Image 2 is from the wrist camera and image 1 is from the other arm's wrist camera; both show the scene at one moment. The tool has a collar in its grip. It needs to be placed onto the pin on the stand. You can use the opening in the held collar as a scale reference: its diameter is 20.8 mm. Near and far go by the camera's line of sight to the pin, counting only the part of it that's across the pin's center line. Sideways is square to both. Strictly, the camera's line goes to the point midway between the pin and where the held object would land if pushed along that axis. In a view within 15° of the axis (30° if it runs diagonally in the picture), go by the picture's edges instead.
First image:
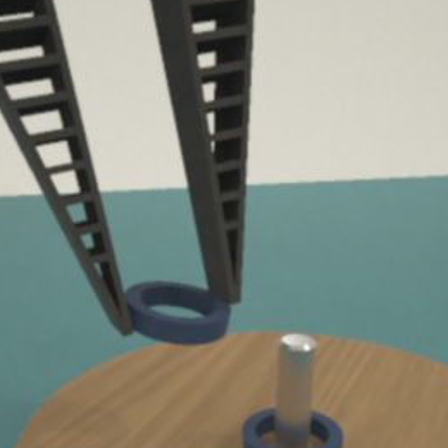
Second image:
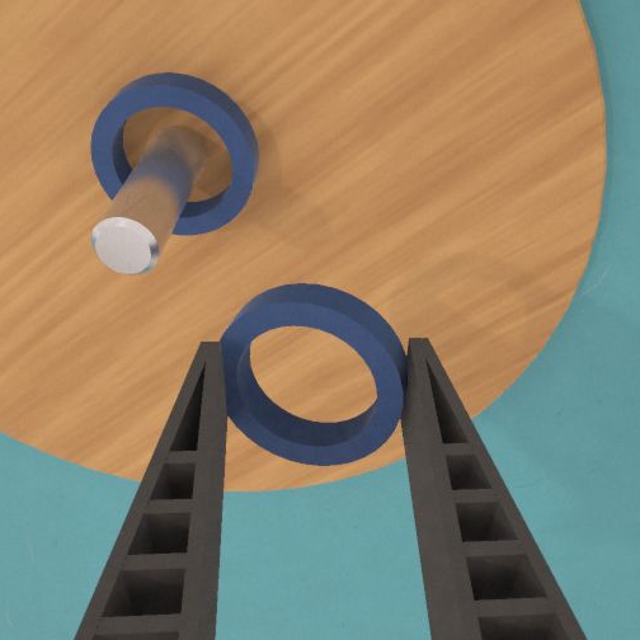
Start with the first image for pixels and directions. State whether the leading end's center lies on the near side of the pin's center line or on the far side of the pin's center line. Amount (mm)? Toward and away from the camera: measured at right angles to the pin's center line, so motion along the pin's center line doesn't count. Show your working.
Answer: The first image: leading end at x=175, y=321, pin at x=297, y=339
The second image: leading end at x=316, y=366, pin at x=123, y=250
Let g be the gap along the axis, d the offset away from the first image's camera, and s the offset to the right in the first image
s ≈ -32.4 mm
In the first image it looks 3.2 mm out along the axis: 0.93 g + 0.37 d + 0.04 s = 3.2
In the second image it looks 1.3 mm out along the axis: 0.61 g + 0.79 d + 0.09 s = 1.3
Solving: g = 3.9 mm, d = 2.3 mm
Final answer: 2.3 mm to the far side
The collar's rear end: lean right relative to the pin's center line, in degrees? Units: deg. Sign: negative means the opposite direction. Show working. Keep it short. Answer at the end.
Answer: Leading end at x=175, y=321
10 mm back along its center line: x=180, y=286
If it were straight, that would be at x=173, y=285
The difference has a component of 7.0 px right
At about 3.84 px/mm, that's 7.0 / 3.84 = 1.8 mm
Its rear end leans asin(1.8 / 10) = 10° that way, so its leading end points left
Final answer: 10
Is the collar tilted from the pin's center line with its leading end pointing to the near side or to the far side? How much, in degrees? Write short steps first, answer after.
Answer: If it were straight, the collar would be seen about 70° from end-on
It's seen about 67° from end-on
Its rear end leans 70 - 67 = 3° to the near side, so its leading end points to the far side
Final answer: 3° to the far side
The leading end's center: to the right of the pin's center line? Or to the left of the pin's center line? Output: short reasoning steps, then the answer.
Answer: Leading end at x=175, y=321, pin at x=297, y=339
Gap along the axis ≈ 4.1 mm
Pushed straight on, it lands at x=175, y=336
Its miss has a component of 121.9 px left
Scale that way ≈ 3.77 px/mm
Offset = 121.9 / 3.77 = 32.3 mm
Final answer: Left
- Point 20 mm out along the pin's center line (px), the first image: x=302, y=265
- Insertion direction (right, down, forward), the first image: [0.02, 0.91, 0.41]
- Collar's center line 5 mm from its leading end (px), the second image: x=307, y=385
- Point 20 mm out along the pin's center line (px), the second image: x=73, y=337
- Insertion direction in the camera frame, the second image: [0.07, -0.60, 0.80]
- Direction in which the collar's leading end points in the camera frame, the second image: [0.21, -0.48, 0.85]
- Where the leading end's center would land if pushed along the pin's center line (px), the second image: x=318, y=349
